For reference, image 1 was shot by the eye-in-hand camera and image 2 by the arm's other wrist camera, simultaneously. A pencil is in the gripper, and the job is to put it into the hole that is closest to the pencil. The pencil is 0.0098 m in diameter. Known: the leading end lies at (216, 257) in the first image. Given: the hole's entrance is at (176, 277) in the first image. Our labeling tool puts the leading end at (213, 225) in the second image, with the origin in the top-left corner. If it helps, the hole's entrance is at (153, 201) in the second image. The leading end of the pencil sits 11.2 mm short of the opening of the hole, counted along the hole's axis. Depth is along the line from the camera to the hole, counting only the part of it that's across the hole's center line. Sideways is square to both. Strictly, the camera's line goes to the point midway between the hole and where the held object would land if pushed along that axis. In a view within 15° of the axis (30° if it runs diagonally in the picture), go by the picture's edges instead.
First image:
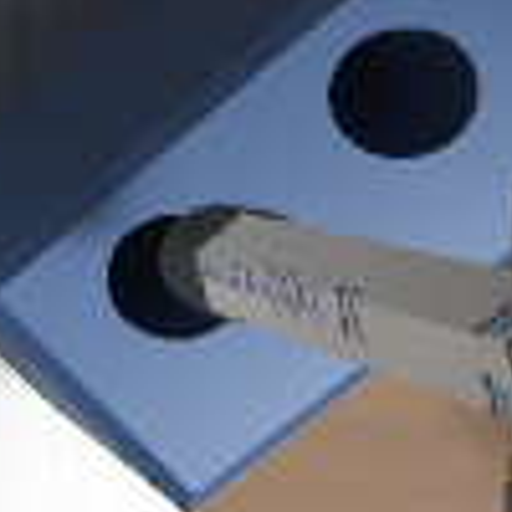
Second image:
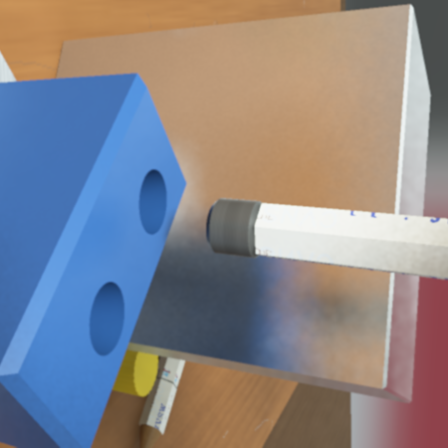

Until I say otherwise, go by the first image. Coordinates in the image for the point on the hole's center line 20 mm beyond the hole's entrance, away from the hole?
(266, 316)
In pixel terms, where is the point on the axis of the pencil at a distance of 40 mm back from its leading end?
(464, 329)
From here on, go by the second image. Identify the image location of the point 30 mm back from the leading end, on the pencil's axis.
(406, 245)
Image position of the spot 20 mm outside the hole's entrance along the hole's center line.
(263, 207)
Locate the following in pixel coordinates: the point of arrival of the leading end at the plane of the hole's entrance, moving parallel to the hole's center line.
(155, 221)
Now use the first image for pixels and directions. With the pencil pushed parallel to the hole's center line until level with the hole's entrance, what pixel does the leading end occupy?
(169, 239)
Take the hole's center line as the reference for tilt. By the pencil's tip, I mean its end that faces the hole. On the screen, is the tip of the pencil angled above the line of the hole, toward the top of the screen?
No
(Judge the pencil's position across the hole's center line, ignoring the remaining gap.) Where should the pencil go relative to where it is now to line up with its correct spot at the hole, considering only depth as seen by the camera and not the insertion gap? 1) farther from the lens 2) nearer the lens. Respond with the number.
1
